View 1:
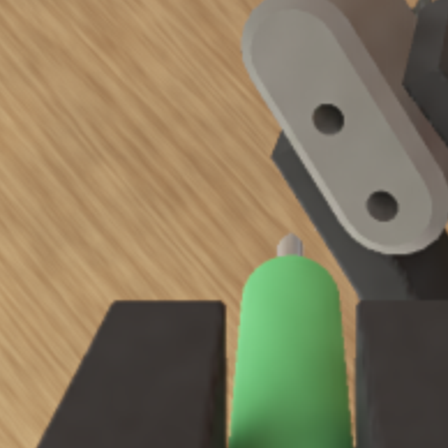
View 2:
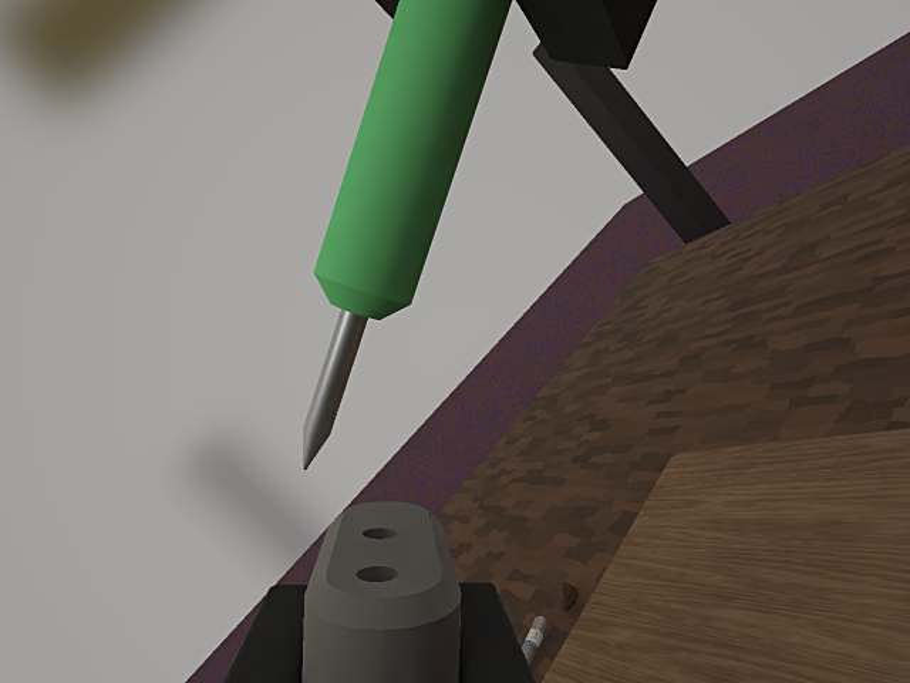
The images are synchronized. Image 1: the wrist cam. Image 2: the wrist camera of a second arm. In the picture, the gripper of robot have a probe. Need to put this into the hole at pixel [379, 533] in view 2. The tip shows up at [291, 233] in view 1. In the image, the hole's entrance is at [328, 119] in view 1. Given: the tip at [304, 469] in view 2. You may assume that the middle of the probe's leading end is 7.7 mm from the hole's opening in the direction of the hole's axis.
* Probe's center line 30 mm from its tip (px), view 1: [291, 378]
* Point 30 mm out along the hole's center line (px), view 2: [389, 227]

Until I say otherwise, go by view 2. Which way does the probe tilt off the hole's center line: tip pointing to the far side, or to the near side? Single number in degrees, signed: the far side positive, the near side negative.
8

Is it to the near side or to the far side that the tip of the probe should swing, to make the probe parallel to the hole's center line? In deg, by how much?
Near side, 8°

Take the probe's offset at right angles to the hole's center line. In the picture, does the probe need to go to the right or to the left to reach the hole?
It needs to go to the right.

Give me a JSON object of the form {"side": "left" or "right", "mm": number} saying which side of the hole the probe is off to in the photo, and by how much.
{"side": "left", "mm": 7.0}
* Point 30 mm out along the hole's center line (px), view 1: [223, 235]
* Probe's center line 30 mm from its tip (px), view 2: [416, 125]

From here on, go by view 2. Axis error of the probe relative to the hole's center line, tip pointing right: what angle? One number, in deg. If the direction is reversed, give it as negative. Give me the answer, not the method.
-16

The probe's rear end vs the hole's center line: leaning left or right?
Right
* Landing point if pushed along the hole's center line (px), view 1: [313, 204]

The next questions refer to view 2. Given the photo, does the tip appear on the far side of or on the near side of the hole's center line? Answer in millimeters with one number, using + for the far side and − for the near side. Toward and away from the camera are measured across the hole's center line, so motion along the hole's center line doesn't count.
-6.6
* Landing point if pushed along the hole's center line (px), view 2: [301, 559]
